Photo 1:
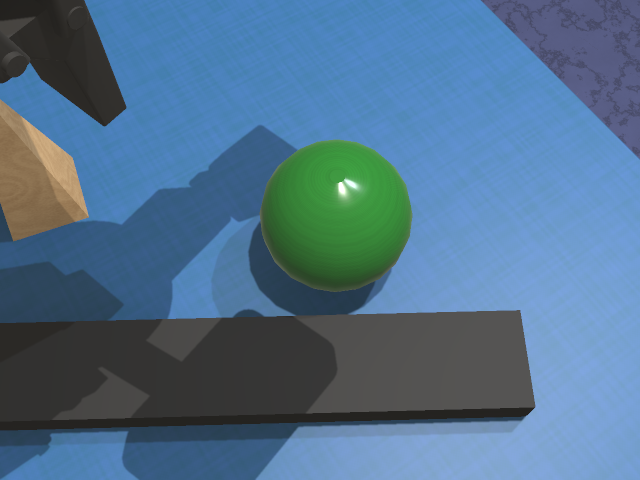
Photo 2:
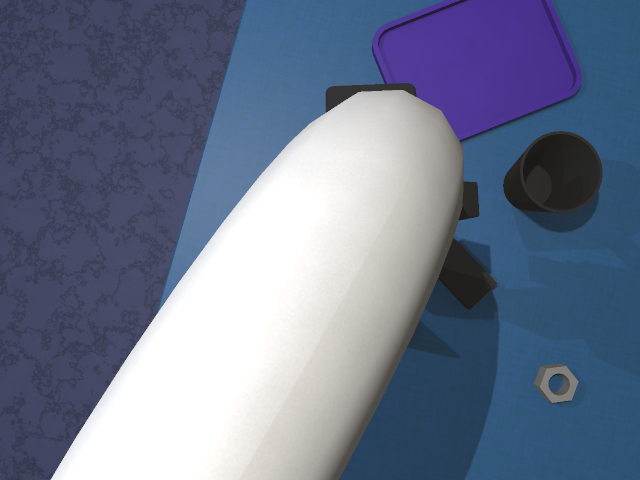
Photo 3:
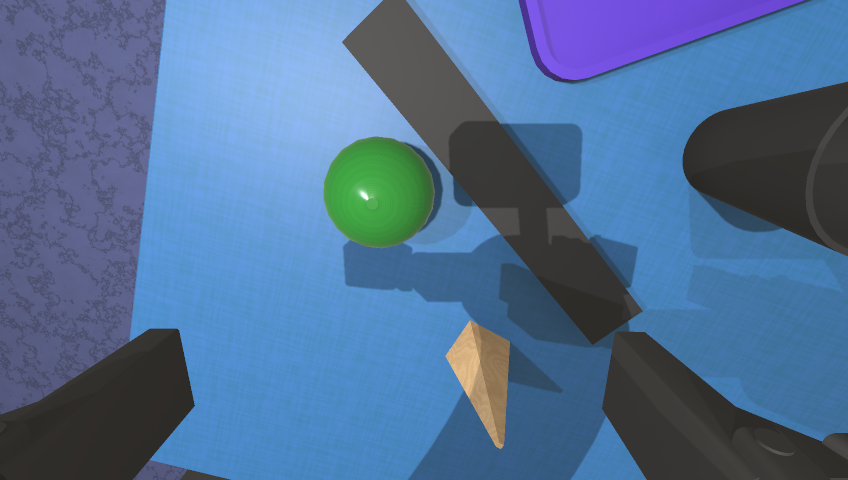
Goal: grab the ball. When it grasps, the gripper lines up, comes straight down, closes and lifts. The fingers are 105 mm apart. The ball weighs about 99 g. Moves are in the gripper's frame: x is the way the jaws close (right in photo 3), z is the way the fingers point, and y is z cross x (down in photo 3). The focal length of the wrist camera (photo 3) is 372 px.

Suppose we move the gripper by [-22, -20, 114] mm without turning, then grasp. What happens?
The fingers miss it, and close on air.

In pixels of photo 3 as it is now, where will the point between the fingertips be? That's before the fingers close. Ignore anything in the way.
[370, 202]

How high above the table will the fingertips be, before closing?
71 mm

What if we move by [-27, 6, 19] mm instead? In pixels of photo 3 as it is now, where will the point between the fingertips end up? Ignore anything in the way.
[314, 346]

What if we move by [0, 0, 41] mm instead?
[405, 298]

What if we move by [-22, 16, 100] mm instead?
[369, 277]

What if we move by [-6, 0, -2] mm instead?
[371, 374]

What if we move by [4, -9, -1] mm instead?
[414, 340]

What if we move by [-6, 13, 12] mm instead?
[381, 385]

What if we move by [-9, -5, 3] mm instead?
[360, 345]
